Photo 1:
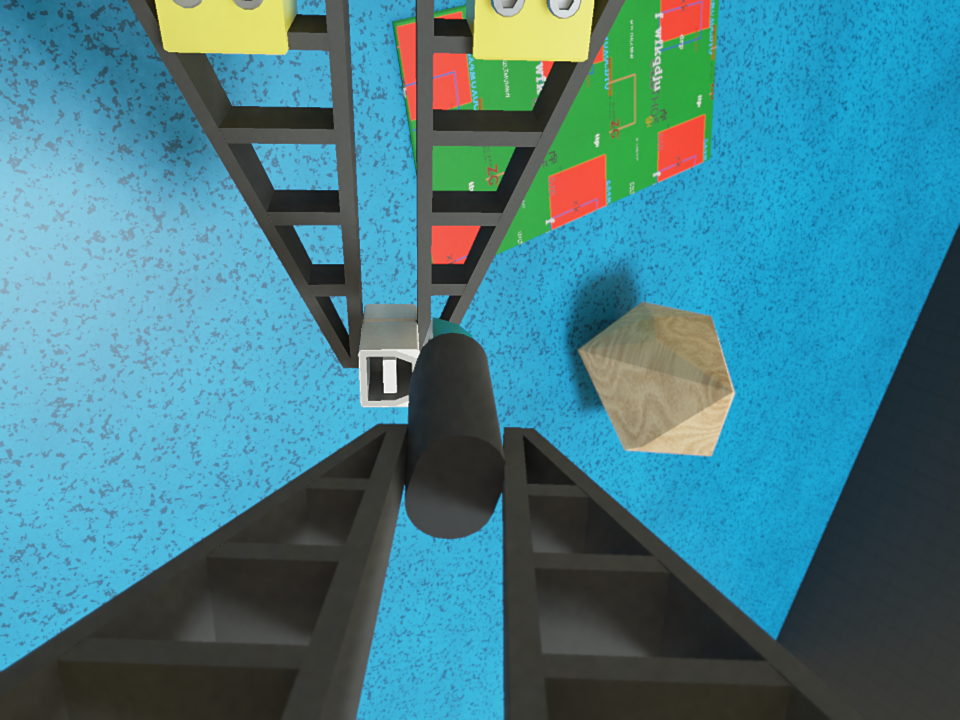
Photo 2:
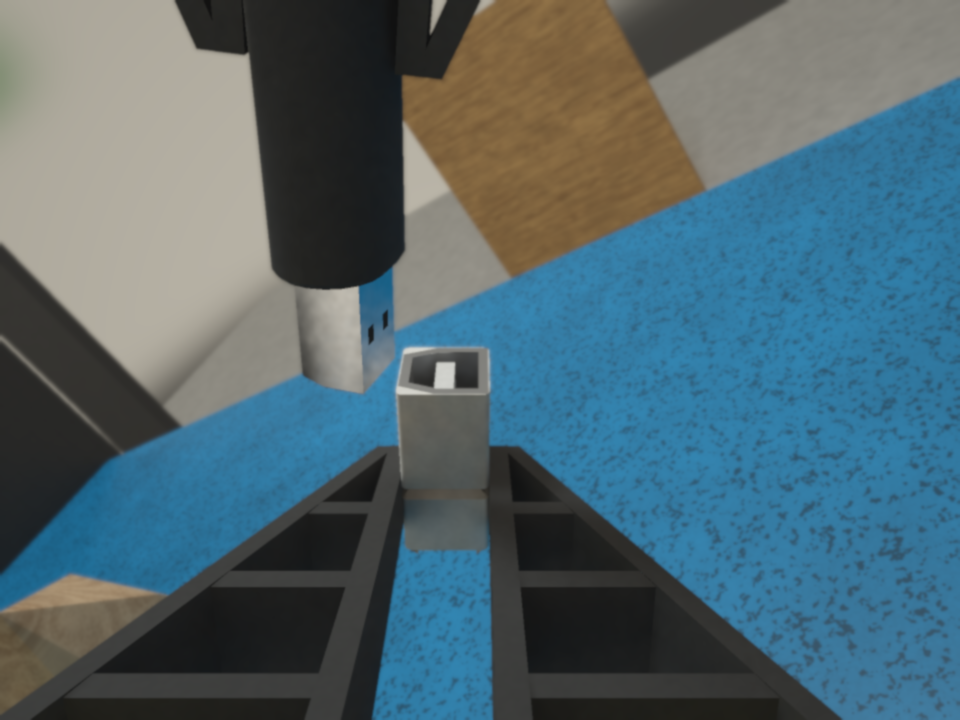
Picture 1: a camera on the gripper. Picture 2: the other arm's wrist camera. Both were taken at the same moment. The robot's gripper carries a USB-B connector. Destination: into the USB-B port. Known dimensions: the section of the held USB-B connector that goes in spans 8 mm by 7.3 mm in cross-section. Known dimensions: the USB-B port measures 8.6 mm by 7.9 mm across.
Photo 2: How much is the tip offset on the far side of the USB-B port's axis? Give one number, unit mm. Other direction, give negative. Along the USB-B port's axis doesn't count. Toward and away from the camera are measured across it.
-7.3

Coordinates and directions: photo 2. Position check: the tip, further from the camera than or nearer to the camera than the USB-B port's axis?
nearer

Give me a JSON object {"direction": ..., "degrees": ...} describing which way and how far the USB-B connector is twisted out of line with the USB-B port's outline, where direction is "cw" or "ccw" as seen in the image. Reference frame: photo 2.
{"direction": "cw", "degrees": 17}

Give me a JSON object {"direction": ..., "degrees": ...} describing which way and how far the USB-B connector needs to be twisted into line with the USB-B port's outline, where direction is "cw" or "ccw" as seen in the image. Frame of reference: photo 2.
{"direction": "ccw", "degrees": 17}

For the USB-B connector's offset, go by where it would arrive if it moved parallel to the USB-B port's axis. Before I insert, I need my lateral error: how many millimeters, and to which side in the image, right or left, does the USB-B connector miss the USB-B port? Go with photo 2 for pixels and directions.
10.6 mm, left

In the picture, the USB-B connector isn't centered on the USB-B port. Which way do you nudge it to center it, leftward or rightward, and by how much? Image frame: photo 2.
Rightward, 10.6 mm

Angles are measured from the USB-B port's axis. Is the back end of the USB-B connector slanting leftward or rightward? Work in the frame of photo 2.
It slants rightward.

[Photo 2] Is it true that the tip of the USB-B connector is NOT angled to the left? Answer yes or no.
no
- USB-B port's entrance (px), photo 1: [389, 378]
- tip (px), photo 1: [446, 343]
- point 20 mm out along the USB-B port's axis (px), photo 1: [388, 436]
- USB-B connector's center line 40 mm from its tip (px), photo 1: [454, 478]
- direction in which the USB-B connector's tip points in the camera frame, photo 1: [-0.07, -0.42, 0.90]
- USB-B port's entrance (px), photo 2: [444, 369]
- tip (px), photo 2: [347, 371]
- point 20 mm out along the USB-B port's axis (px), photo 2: [440, 201]
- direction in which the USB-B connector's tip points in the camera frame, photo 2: [-0.03, 0.88, 0.47]
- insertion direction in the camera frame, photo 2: [0.00, 0.88, 0.48]
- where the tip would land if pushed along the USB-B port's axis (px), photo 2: [351, 409]
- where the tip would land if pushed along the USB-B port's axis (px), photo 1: [444, 332]

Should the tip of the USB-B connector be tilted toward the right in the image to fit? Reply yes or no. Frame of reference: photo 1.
no

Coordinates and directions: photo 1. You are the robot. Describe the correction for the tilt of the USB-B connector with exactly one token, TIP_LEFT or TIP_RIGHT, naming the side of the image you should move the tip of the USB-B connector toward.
TIP_LEFT

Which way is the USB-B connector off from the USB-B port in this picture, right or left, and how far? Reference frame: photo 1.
Right, 9.9 mm
